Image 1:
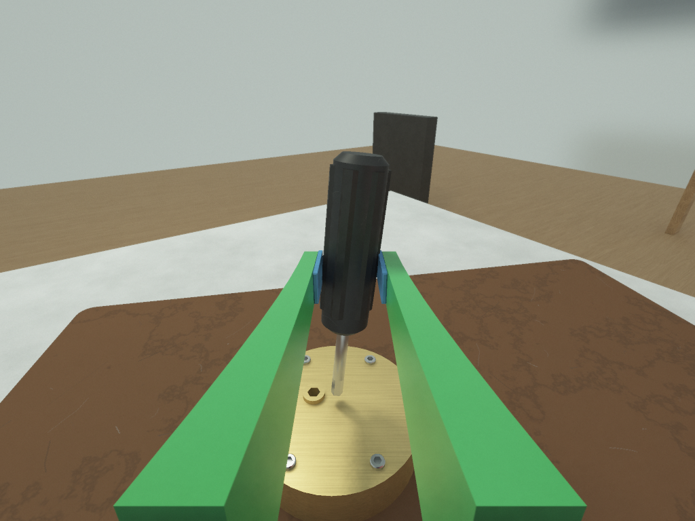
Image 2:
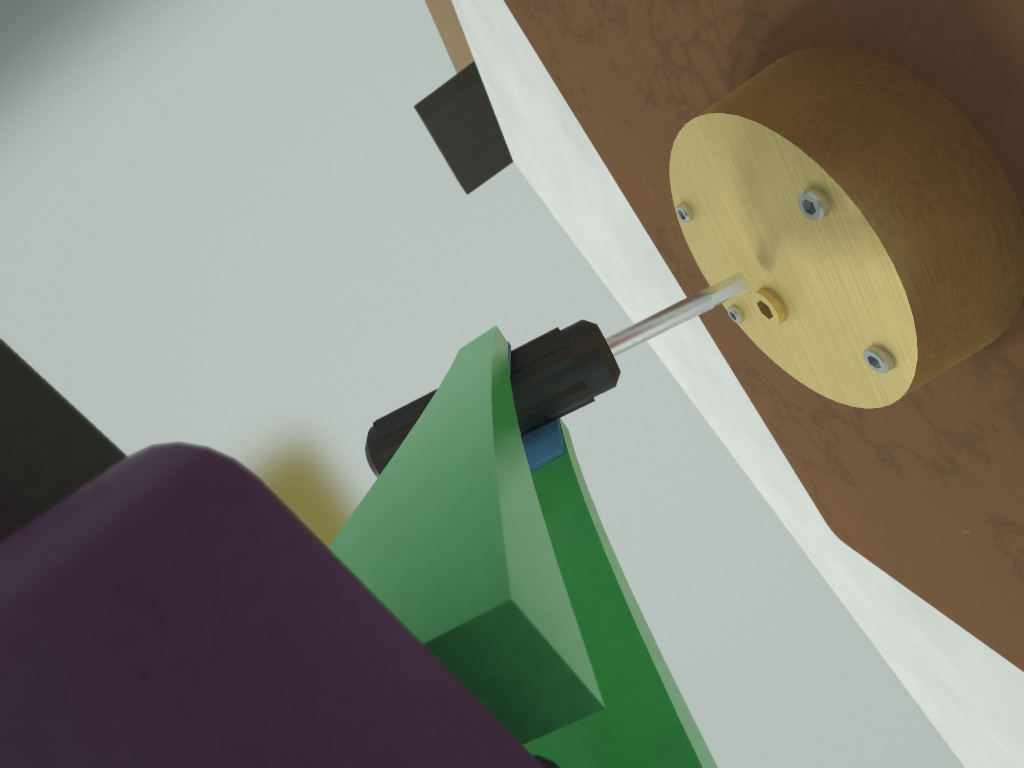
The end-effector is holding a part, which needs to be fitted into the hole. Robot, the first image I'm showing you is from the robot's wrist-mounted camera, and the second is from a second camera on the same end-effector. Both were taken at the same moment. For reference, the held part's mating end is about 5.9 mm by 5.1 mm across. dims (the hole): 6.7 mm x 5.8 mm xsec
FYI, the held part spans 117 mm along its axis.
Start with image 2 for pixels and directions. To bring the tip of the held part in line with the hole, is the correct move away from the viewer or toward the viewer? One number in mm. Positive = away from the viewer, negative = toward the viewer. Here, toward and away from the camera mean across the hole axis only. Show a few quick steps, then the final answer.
Image 2: leading end at (743, 281), hole at (764, 309)
Image 1: leading end at (336, 392), hole at (313, 392)
Let g be the gap along the axis, d the offset away from image 2's camera, and s the offset downward in image 2
s ≈ -9.8 mm
In image 2 it looks 0.0 mm out along the axis: 0.93 g + 0.36 d + 0.01 s = 0.0
In image 1 it looks -1.7 mm out along the axis: 0.66 g + 0.72 d - 0.2 s = -1.7
Solving: g = 3.2 mm, d = -8.0 mm
So: 8.0
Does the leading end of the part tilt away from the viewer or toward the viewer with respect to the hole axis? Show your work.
If it were straight, the part would be seen about 69° from end-on
It's seen about 72° from end-on
Its back end leans 72 - 69 = 3° away from the viewer, so its leading end points toward the viewer
So: toward
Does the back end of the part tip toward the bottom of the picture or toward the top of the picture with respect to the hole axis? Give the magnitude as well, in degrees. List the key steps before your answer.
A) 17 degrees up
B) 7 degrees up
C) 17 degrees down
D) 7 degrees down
Leading end at (743, 281)
50 mm back along its center line: (576, 364)
If it were straight, that would be at (588, 383)
The difference has a component of 22.9 px toward the top of the picture
At about 3.53 px/mm, that's 22.9 / 3.53 = 6.5 mm
Its back end leans asin(6.5 / 50) = 7° that way, so its leading end points toward the bottom of the picture
So: B
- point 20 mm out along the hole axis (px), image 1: (311, 363)
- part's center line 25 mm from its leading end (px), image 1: (341, 352)
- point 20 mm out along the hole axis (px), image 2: (704, 349)
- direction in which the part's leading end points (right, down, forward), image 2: [0.88, -0.44, -0.16]
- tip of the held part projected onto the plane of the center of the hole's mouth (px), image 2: (753, 274)
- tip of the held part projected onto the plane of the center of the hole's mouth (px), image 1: (336, 397)
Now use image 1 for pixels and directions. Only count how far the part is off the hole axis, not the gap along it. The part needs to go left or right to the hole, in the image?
Left
